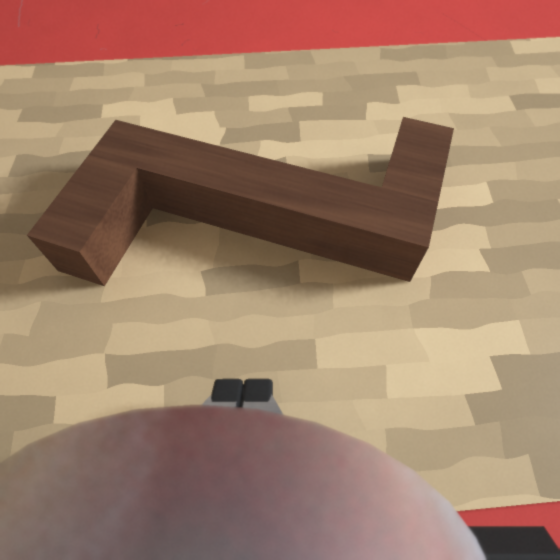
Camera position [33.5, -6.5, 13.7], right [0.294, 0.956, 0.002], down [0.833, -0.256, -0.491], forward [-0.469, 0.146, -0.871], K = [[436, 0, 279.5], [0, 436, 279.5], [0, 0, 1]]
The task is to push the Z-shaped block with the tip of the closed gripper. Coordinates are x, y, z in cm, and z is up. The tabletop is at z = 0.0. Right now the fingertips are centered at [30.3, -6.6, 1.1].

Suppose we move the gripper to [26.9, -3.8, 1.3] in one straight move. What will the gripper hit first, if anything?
Nothing

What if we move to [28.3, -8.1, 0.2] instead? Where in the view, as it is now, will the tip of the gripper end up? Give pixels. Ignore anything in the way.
[184, 363]

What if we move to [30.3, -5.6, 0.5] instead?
[276, 397]

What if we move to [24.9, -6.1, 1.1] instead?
[218, 248]

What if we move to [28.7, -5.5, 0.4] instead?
[265, 349]

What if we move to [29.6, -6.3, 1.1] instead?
[247, 378]
